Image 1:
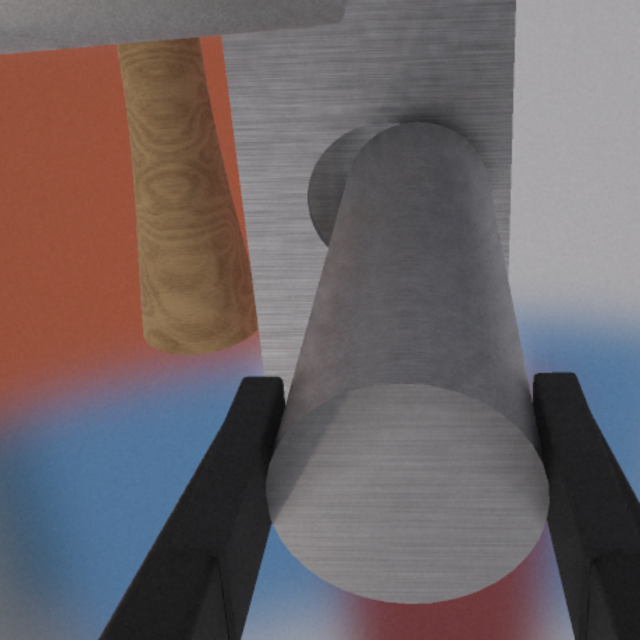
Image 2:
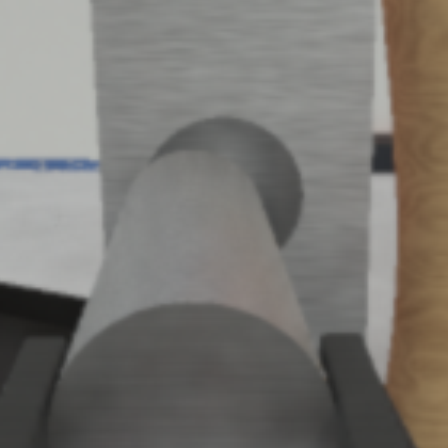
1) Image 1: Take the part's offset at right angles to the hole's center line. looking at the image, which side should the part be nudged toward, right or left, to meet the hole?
left

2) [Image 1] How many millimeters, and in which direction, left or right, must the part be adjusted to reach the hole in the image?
6 mm, left

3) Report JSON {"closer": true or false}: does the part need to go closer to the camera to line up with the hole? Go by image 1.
{"closer": false}
